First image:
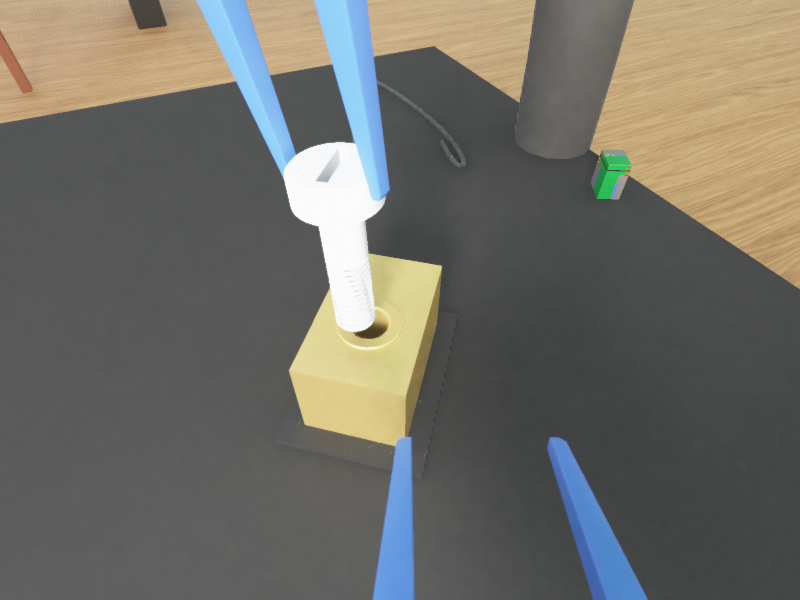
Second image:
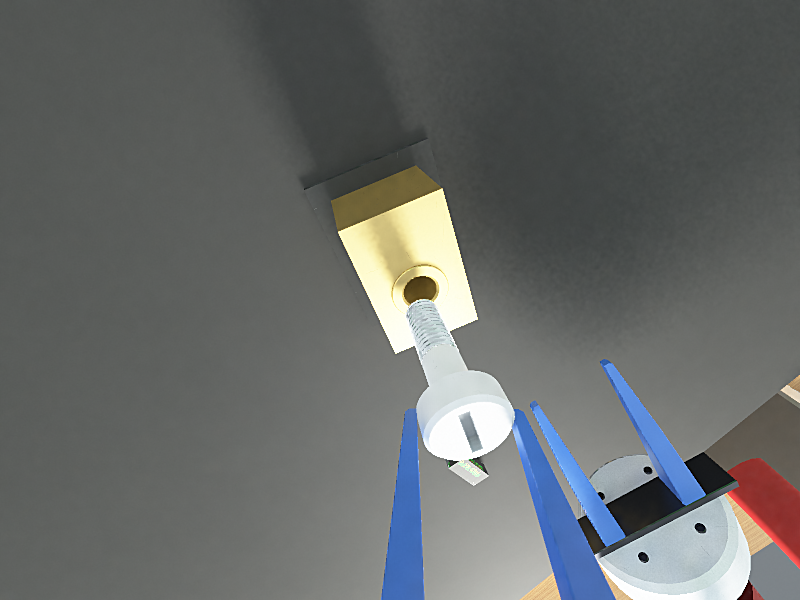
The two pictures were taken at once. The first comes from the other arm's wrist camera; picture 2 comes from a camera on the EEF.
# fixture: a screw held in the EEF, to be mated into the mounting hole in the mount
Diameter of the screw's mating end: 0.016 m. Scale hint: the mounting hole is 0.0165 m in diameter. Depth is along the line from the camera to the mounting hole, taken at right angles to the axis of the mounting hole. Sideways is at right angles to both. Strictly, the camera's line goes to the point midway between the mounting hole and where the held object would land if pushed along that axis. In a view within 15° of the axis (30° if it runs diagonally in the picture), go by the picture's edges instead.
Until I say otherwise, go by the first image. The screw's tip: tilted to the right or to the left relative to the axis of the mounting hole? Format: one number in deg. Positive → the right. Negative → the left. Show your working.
Tip at (355, 317)
50 mm back along its center line: (340, 215)
If it were straight, that would be at (345, 217)
The difference has a component of 4.8 px to the left
At about 3.06 px/mm, that's 4.8 / 3.06 = 1.6 mm
Its rear end leans asin(1.6 / 50) = 2° that way, so its tip points to the right
Final answer: 2
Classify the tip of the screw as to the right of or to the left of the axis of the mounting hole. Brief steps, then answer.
Tip at (355, 317), mounting hole at (369, 322)
Gap along the axis ≈ 7.8 mm
Pushed straight in, it lands at (357, 330)
Its miss has a component of 12.8 px to the left
Scale that way ≈ 2.38 px/mm
Offset = 12.8 / 2.38 = 5.4 mm
Final answer: Left
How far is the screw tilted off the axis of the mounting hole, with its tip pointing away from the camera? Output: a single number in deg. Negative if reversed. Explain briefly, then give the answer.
Tip at (355, 317)
50 mm back along its center line: (340, 215)
If it were straight, that would be at (345, 217)
The difference has a component of 2.5 px further from the camera
At about 1.83 px/mm, that's 2.5 / 1.83 = 1.4 mm
Its rear end leans asin(1.4 / 50) = 2° that way, so its tip points nearer to the camera
Final answer: -2
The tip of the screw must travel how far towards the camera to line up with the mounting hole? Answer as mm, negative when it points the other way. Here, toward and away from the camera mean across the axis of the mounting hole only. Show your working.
The first image: tip at (355, 317), mounting hole at (369, 322)
The second image: tip at (421, 312), mounting hole at (420, 292)
Let g be the gap along the axis, d the offset away from the first image's camera, and s the offset to the right in the first image
s ≈ -5.4 mm
In the first image it looks 2.1 mm out along the axis: 0.65 g + 0.76 d + 0.02 s = 2.1
In the second image it looks 8.6 mm out along the axis: 0.57 g - 0.8 d - 0.2 s = 8.6
Solving: g = 7.8 mm, d = -3.8 mm
Final answer: -3.8
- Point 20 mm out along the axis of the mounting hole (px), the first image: (367, 288)
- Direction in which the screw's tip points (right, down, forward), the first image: [0.03, 0.70, 0.71]
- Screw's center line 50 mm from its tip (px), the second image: (453, 390)
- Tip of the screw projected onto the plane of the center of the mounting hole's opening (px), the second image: (417, 303)
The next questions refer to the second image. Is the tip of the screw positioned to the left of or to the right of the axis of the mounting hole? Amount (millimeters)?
Left, 4.2 mm
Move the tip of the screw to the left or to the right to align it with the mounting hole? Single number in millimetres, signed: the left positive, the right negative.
-4.2
